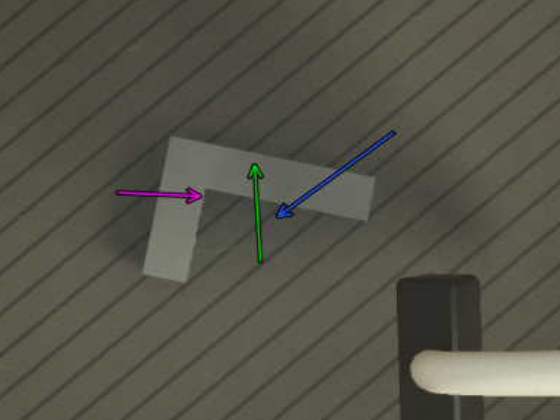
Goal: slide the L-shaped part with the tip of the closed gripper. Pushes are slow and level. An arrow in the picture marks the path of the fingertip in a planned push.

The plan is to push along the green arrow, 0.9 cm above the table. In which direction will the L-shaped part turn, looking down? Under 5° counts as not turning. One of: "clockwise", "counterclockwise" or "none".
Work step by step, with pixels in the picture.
The push goes from (260, 261) to (254, 165).
In the picture, it goes mostly up.
The center of mass is at (238, 195).
The push's line passes right of the center of mass.
Pushing up, right of the center of mass, turns it counterclockwise.
Answer: counterclockwise
